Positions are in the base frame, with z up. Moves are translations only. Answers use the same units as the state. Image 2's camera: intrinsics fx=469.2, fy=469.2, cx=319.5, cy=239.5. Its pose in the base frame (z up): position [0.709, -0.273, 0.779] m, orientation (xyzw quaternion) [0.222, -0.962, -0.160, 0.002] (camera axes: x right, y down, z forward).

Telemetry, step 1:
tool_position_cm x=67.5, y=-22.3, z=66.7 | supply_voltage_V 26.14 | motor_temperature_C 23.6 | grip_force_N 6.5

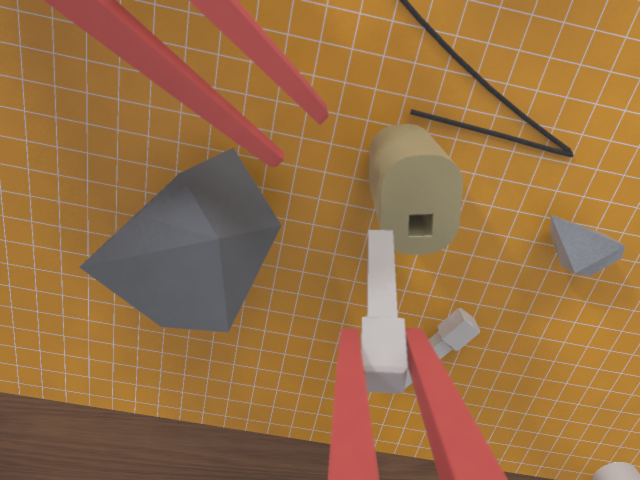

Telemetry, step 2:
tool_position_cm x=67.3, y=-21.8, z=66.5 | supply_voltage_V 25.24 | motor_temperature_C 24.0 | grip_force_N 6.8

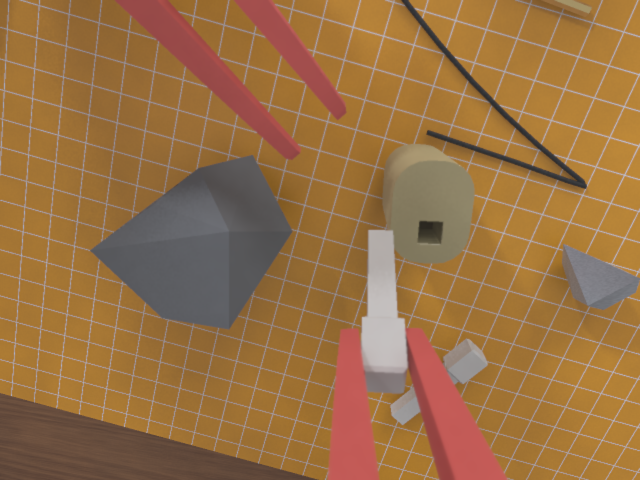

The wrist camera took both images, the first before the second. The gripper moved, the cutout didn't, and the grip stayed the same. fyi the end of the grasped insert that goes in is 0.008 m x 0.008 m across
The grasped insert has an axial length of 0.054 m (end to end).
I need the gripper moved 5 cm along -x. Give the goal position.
x=62.3, y=-21.8, z=66.5
